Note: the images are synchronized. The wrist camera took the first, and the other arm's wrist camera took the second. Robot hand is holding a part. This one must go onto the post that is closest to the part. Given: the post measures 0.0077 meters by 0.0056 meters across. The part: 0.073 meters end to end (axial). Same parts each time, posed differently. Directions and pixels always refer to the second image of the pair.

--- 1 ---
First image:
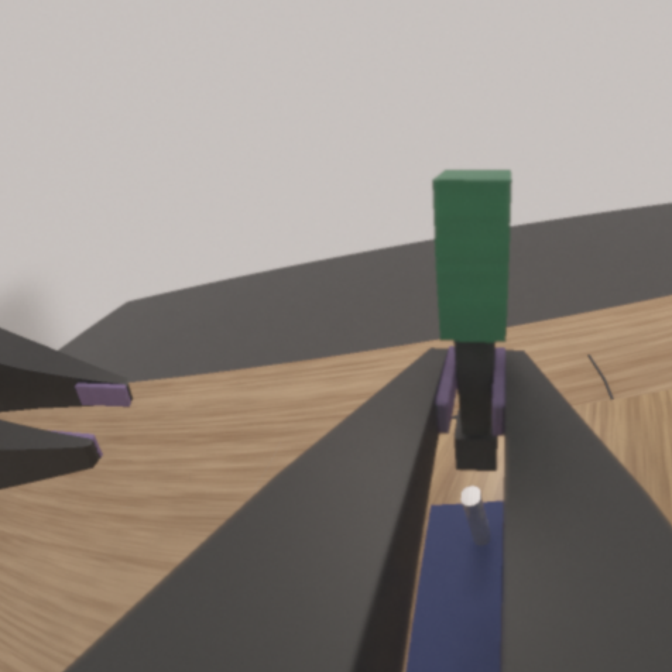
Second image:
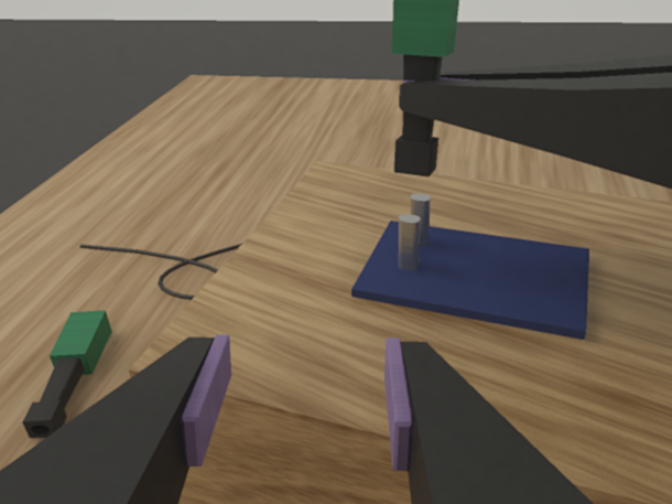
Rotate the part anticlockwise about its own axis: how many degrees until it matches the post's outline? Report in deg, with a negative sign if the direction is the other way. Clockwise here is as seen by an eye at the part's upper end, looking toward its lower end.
1

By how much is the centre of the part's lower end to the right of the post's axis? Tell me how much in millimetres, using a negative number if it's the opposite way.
1.7

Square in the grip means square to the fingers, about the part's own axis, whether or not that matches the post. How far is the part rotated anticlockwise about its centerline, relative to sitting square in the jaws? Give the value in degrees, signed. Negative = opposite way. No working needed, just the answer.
0

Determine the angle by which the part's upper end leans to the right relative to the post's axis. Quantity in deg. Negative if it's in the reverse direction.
3

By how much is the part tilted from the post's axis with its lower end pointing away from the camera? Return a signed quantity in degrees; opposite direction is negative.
-8

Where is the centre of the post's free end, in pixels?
[409, 218]

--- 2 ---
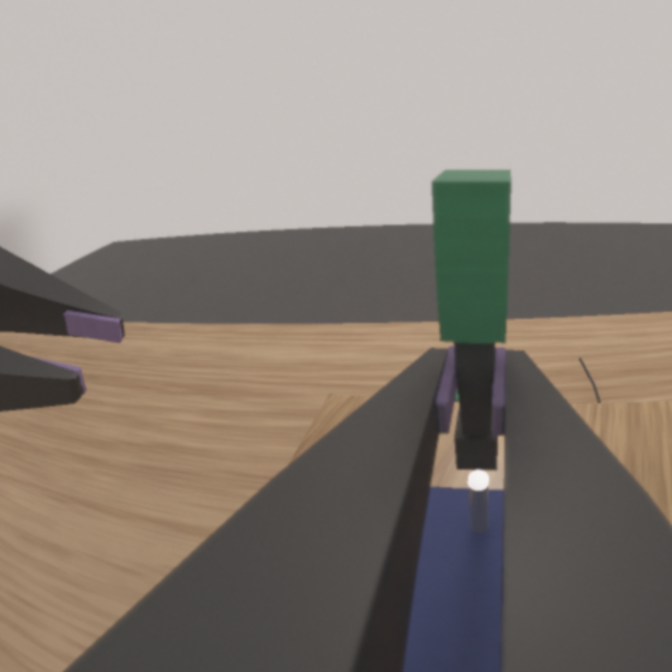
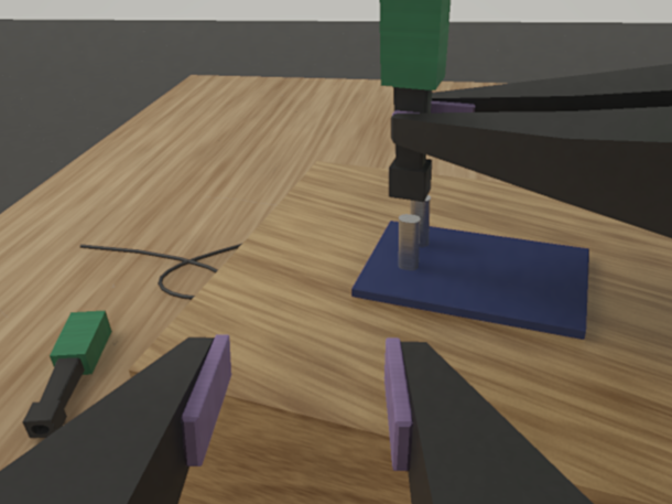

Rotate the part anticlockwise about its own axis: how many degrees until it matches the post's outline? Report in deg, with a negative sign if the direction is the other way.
0

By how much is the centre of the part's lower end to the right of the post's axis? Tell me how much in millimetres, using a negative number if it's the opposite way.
0.0

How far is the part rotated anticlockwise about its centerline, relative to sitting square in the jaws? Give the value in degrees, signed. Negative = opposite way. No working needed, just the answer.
0

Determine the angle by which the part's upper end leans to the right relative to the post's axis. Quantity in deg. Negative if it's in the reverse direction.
1

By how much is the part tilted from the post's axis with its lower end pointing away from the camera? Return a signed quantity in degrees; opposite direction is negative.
0

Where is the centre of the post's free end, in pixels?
[409, 218]

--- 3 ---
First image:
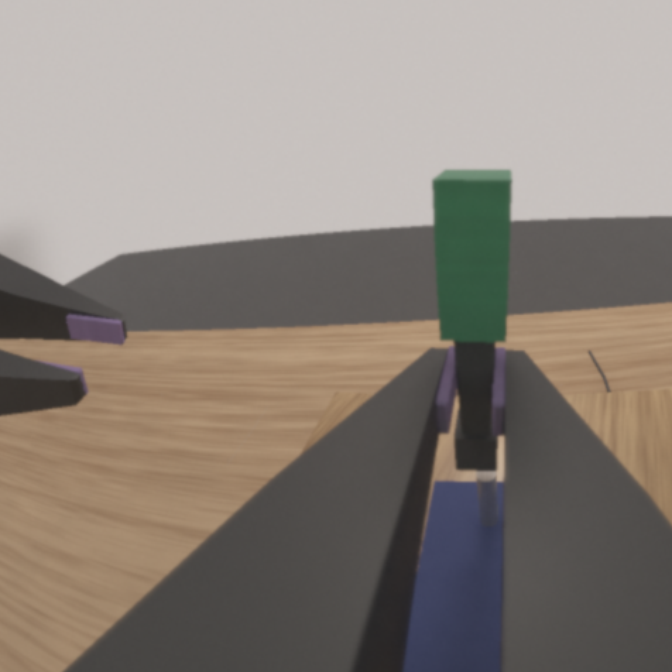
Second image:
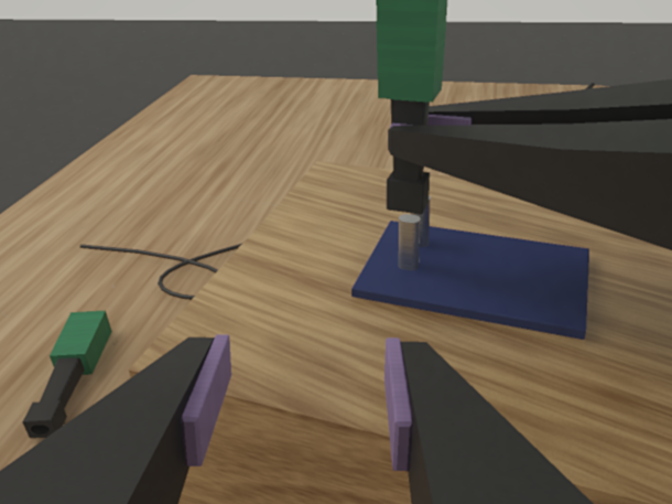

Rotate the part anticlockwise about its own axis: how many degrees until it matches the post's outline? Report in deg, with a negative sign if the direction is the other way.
0

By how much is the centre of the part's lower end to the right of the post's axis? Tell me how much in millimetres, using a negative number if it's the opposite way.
-0.7

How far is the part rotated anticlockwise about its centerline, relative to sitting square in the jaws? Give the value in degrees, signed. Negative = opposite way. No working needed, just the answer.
0

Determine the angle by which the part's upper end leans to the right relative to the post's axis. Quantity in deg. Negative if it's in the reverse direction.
0

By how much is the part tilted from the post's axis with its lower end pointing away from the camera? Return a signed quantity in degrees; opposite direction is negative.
-2

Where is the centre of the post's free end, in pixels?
[409, 218]

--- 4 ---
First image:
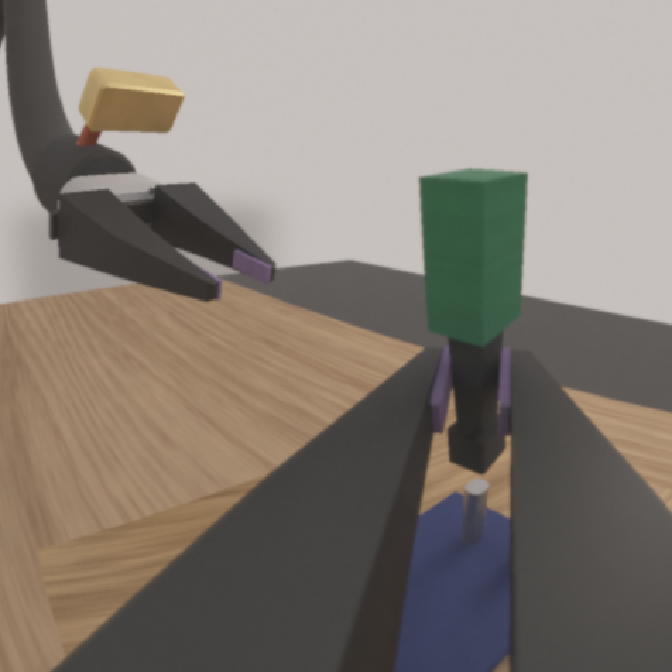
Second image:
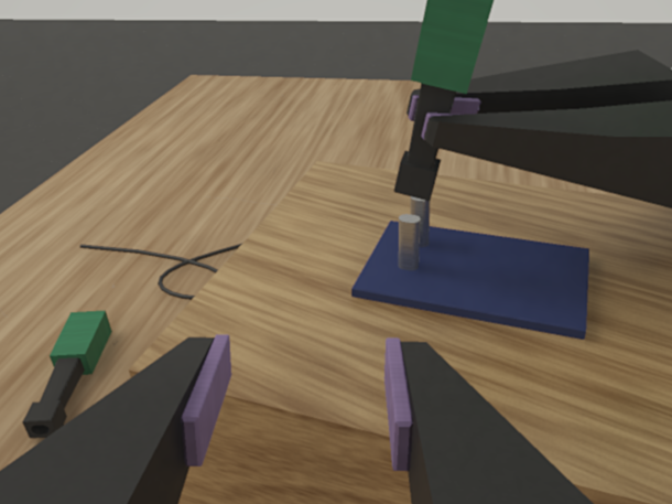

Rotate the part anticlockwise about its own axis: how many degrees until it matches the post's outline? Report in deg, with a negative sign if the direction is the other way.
-6

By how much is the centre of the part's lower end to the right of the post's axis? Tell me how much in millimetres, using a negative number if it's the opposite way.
1.3

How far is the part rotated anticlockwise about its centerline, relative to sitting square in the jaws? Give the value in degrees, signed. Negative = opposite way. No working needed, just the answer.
-27

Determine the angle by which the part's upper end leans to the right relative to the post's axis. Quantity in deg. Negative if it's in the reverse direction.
11

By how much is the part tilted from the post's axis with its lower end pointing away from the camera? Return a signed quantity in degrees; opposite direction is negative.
2

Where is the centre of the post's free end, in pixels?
[409, 218]
